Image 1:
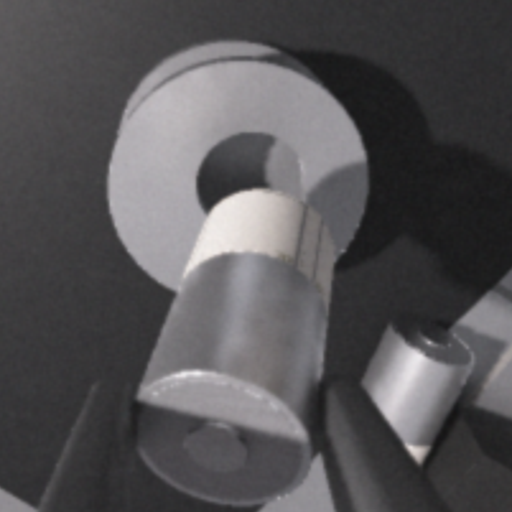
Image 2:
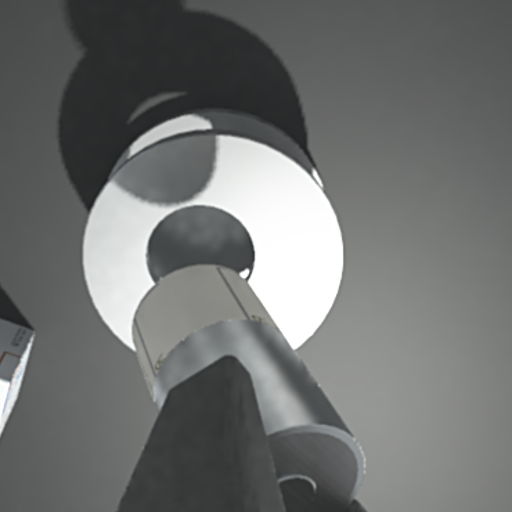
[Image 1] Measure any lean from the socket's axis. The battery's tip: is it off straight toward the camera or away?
Toward, by 6°.

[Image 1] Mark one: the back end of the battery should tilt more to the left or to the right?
right

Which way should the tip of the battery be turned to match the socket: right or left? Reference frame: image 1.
Left

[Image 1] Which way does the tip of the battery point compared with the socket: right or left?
Right
